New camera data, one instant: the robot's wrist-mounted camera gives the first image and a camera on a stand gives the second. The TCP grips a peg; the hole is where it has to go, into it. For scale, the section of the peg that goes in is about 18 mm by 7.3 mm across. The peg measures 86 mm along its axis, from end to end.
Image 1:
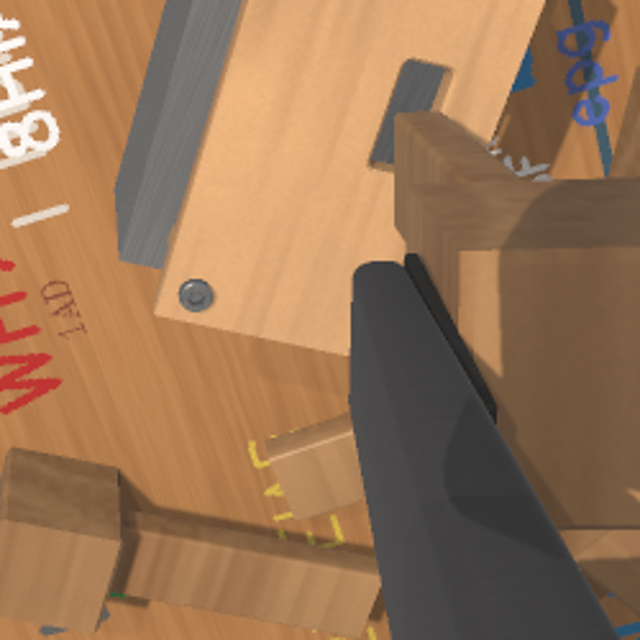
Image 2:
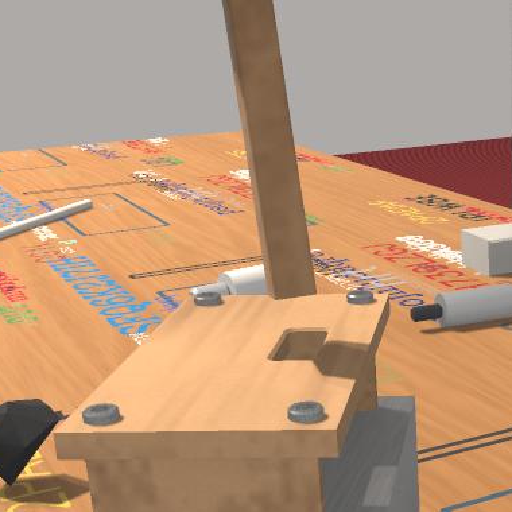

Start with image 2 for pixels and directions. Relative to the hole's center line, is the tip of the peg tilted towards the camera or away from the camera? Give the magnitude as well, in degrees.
towards, 11°
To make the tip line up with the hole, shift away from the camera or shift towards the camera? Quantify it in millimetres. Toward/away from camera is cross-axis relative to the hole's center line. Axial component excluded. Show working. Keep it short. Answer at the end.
Image 2: tip at (291, 294), hole at (300, 343)
Image 1: tip at (419, 171), hole at (411, 121)
Let g be the gap along the axis, d the offset away from image 2's camera, and s the offset to the right in image 2
s ≈ -0.8 mm
In image 2 it looks 8.8 mm out along the axis: 0.95 g + 0.3 d = 8.8
In image 1 it looks 6.9 mm out along the axis: 0.44 g - 0.72 d + 0.54 s = 6.9
Solving: g = 10.5 mm, d = -3.8 mm
Answer: away, 3.8 mm
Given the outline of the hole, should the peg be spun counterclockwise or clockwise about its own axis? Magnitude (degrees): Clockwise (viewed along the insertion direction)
clockwise, 17°
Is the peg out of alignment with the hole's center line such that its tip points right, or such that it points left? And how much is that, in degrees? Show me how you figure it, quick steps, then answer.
Tip at (291, 294)
30 mm back along its center line: (265, 124)
If it were straight, that would be at (278, 124)
The difference has a component of 13.3 px left
At about 5.89 px/mm, that's 13.3 / 5.89 = 2.3 mm
Its tail end leans asin(2.3 / 30) = 4° that way, so its tip points right
Answer: right, 4°
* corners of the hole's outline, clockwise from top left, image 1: (407, 60), (456, 71), (416, 180), (368, 169)
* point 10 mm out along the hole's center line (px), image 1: (428, 146)
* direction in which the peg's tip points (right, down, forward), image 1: [0.09, -0.19, 0.98]
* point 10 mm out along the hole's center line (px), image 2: (296, 291)
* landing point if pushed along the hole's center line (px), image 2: (296, 350)
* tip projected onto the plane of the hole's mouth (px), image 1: (402, 144)
